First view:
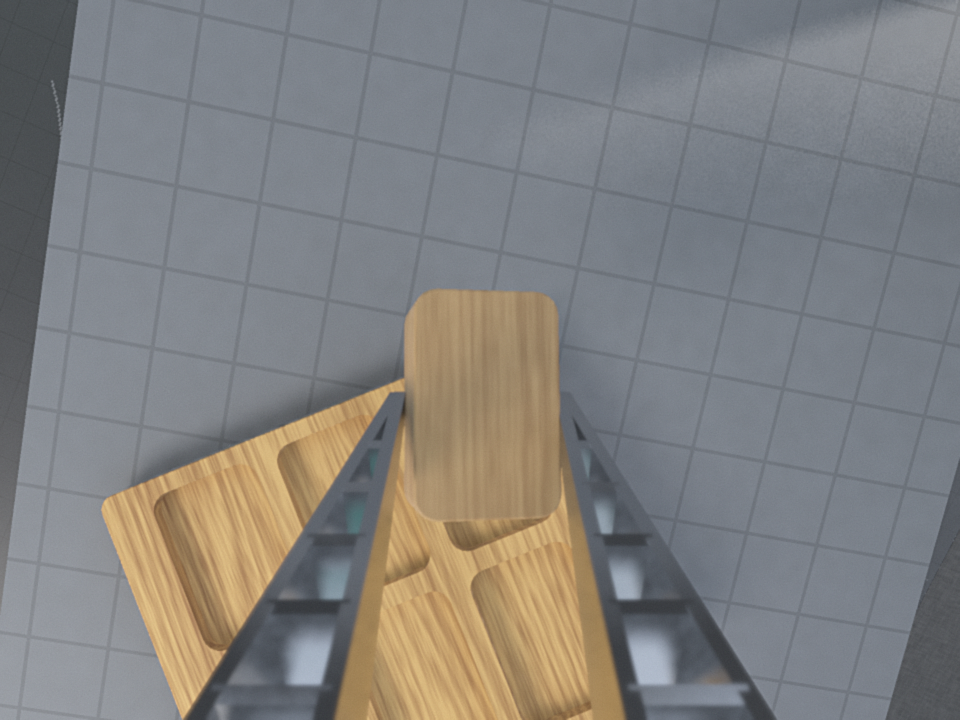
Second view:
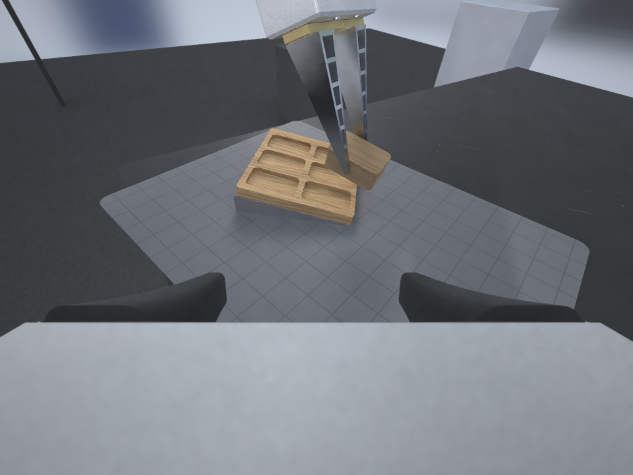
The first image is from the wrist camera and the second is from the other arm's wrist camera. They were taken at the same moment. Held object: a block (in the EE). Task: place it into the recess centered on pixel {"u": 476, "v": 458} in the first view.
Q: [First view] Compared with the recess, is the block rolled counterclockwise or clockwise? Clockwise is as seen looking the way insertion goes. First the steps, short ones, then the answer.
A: Across its leading end, its midline runs from (469, 307) to (471, 506)
Matched to the recess, that would run from (433, 313) to (507, 498)
So it's rolled about 22° clockwise
=> clockwise
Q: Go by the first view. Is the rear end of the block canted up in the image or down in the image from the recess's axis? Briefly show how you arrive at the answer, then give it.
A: Leading end at (470, 405)
20 mm back along its center line: (487, 403)
If it were straight, that would be at (469, 409)
The difference has a component of 6.0 px up in the image
At about 4.34 px/mm, that's 6.0 / 4.34 = 1.4 mm
Its rear end leans asin(1.4 / 20) = 4° that way, so its leading end points down in the image
=> up
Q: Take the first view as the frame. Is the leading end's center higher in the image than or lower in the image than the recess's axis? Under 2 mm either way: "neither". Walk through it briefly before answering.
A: Leading end at (470, 405), recess at (476, 458)
Gap along the axis ≈ 42.7 mm
Pushed straight in, it lands at (472, 399)
Its miss has a component of 58.5 px up in the image
Scale that way ≈ 3.14 px/mm
Offset = 58.5 / 3.14 = 18.6 mm
=> higher
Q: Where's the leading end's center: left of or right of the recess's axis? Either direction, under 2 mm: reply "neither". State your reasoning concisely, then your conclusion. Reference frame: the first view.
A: Leading end at (470, 405), recess at (476, 458)
Gap along the axis ≈ 42.7 mm
Pushed straight in, it lands at (472, 399)
Its miss has a component of 4.3 px left
Scale that way ≈ 3.13 px/mm
Offset = 4.3 / 3.13 = 1.4 mm
=> neither
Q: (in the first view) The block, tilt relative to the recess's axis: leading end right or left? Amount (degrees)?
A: left, 12 deg
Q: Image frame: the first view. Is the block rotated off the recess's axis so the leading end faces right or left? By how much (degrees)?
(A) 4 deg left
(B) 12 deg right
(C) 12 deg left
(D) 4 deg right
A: C
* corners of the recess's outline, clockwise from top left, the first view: (394, 400), (496, 359), (559, 515), (456, 557)
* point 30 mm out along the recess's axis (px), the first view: (475, 471)
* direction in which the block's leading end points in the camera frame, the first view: [-0.20, 0.09, 0.97]
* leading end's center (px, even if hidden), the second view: (354, 168)
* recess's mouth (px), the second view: (327, 194)
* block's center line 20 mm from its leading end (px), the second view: (359, 152)
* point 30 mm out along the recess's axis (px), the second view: (333, 171)
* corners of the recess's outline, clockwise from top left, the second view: (306, 179), (351, 191), (349, 211), (300, 198)
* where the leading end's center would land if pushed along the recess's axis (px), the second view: (342, 202)
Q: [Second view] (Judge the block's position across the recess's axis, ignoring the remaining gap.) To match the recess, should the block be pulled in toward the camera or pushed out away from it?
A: Pushed out
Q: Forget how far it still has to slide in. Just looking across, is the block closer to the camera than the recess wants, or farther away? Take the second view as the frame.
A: closer
